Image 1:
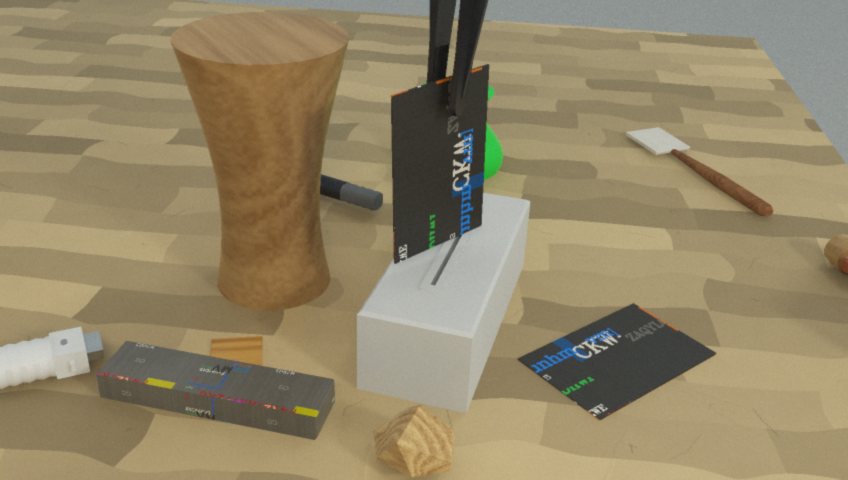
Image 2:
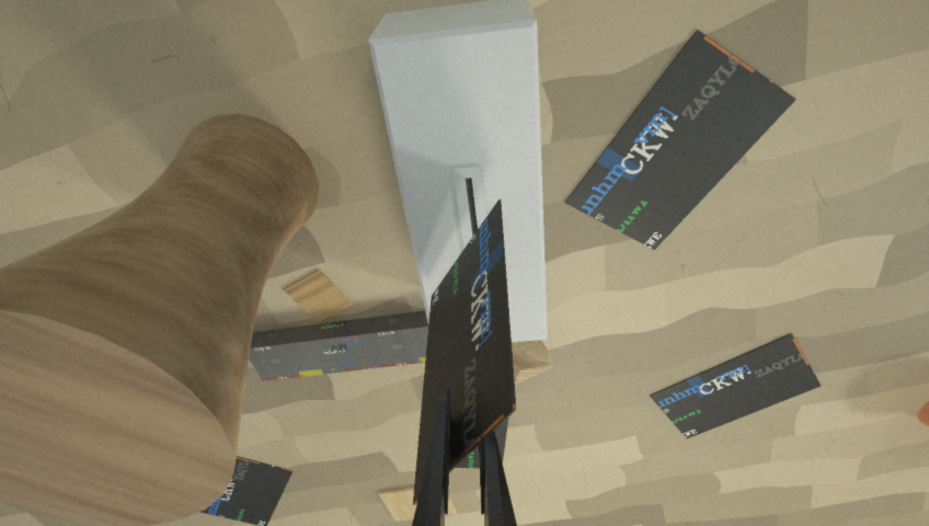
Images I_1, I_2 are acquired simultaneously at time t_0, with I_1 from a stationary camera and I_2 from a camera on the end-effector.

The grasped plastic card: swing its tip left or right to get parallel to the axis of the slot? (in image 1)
Left
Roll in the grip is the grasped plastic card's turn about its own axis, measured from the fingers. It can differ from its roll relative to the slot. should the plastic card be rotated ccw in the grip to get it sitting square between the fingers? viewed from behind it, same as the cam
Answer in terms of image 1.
yes
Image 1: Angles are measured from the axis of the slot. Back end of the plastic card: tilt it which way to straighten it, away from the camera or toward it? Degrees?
Away from the camera, 4°
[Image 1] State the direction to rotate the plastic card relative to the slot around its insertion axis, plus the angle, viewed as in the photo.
counterclockwise, 35°
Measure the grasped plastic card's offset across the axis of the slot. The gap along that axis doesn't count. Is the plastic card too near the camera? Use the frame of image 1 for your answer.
No
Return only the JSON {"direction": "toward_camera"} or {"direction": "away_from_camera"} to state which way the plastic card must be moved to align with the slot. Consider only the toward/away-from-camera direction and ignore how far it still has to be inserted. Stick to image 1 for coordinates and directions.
{"direction": "toward_camera"}
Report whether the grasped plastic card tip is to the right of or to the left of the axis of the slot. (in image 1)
Left
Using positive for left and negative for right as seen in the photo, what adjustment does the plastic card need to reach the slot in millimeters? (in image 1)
-5 mm
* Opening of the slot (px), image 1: [448, 256]
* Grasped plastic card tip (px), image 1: [439, 244]
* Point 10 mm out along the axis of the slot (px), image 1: [449, 238]
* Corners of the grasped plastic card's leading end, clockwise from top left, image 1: [396, 262], [478, 226], [479, 227], [397, 263]
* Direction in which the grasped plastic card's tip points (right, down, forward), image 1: [0.00, 0.83, 0.56]
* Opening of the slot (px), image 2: [476, 242]
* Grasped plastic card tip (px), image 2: [463, 251]
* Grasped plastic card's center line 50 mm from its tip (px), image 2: [461, 353]
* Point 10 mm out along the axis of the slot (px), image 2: [476, 256]
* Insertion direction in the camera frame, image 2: [0.01, -0.58, 0.81]
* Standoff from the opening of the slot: 6 mm
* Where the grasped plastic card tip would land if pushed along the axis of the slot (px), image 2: [463, 243]
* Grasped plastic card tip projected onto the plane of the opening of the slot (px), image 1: [438, 254]
